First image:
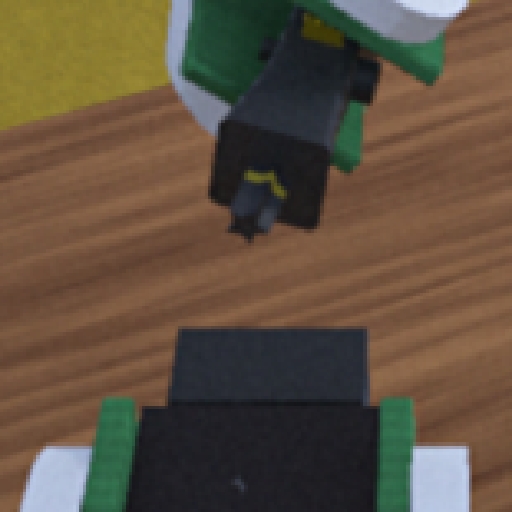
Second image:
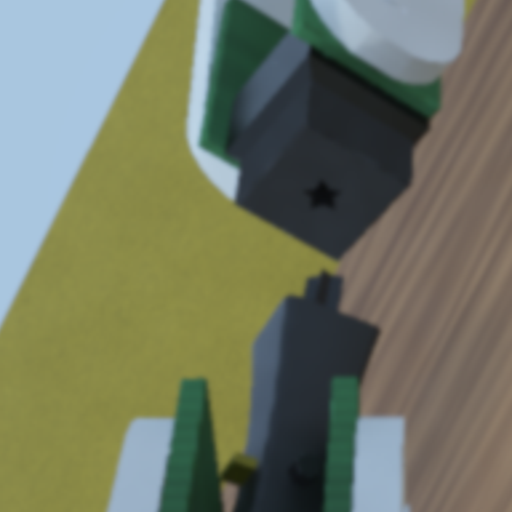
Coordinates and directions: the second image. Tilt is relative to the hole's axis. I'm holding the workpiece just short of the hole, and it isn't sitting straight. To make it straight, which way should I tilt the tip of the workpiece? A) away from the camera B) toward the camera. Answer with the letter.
A
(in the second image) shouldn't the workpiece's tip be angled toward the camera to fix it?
no
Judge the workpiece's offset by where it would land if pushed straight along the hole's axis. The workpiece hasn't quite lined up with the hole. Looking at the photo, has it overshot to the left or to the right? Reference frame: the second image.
It has overshot to the right.
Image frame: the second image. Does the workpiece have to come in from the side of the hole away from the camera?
No
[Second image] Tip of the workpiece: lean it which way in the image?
Left
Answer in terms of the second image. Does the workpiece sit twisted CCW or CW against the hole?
It sits twisted 11.1° CCW.
